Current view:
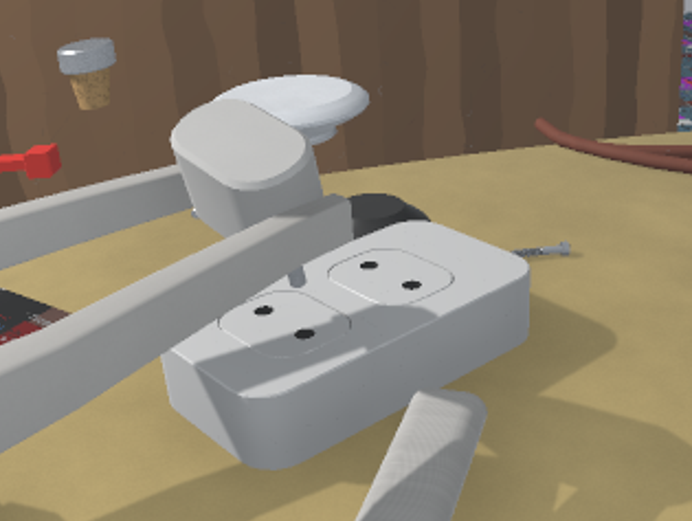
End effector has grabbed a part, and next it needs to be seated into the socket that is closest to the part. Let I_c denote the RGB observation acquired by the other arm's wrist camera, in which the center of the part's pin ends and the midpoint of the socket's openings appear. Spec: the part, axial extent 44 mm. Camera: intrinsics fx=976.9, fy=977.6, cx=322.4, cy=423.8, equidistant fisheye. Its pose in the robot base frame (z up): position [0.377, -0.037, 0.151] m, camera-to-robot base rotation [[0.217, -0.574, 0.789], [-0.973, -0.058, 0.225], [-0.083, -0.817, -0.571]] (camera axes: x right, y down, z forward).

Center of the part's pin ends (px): (276, 266)
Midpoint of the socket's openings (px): (283, 322)
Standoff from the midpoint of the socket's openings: 17 mm
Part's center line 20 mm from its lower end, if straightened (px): (267, 197)
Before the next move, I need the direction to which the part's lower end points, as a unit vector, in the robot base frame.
[0.34, -0.02, -0.94]
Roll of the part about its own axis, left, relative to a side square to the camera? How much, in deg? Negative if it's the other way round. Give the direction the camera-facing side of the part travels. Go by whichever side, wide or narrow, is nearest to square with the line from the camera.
-27
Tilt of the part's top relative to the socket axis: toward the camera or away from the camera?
Toward
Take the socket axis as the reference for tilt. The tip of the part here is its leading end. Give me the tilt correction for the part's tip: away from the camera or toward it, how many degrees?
Toward the camera, 19°
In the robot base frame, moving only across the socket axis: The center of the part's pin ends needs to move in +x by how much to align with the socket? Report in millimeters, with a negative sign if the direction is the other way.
0
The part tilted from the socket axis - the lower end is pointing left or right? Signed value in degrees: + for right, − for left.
7
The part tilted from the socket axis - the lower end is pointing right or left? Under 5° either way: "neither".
Right
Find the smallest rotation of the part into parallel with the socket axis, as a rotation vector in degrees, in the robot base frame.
[1, 20, 0]
